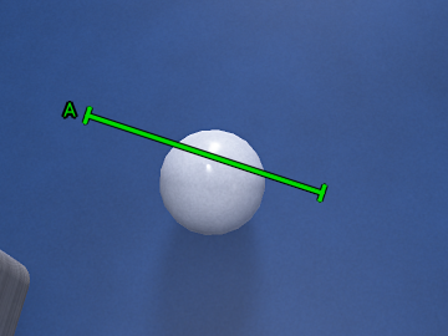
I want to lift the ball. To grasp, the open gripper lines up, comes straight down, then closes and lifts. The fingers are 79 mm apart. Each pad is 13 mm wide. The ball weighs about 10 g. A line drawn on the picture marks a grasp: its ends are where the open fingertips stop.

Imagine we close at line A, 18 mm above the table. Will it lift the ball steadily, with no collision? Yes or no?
Yes
